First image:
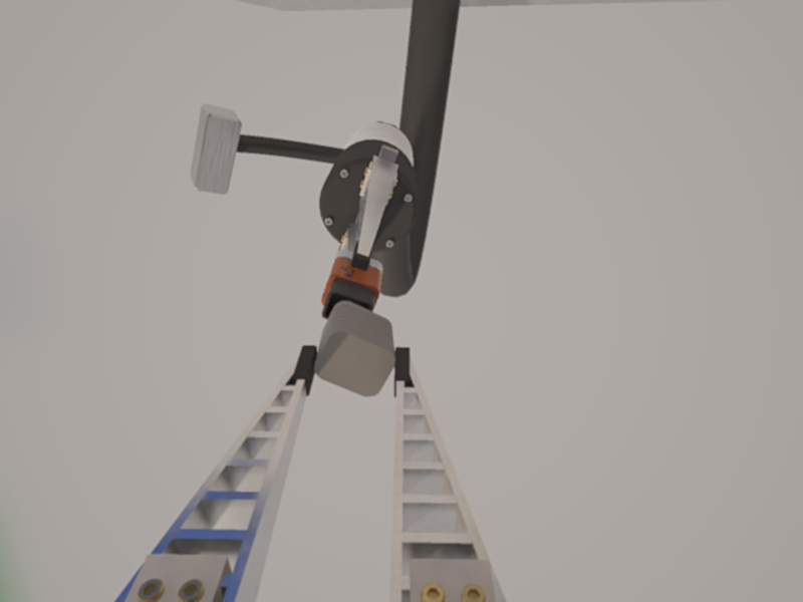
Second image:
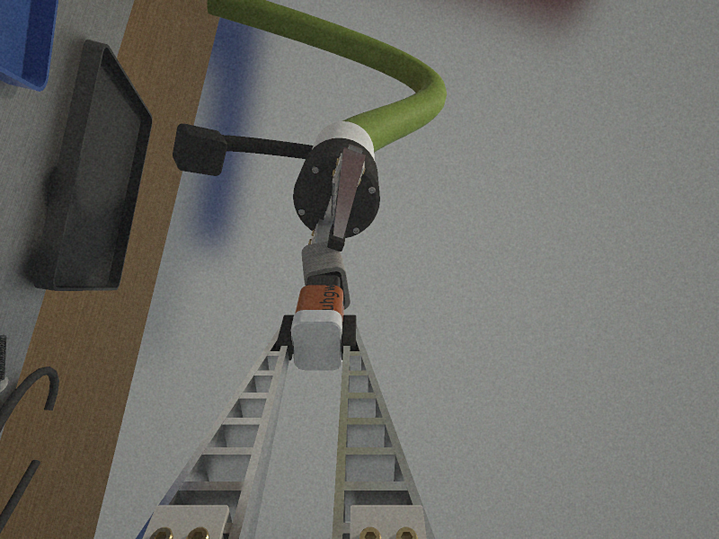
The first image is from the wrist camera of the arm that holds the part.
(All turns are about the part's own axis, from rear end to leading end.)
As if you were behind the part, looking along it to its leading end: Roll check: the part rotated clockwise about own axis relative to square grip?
yes
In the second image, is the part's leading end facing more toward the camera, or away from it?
toward
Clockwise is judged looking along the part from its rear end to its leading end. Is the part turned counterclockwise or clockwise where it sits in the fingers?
clockwise
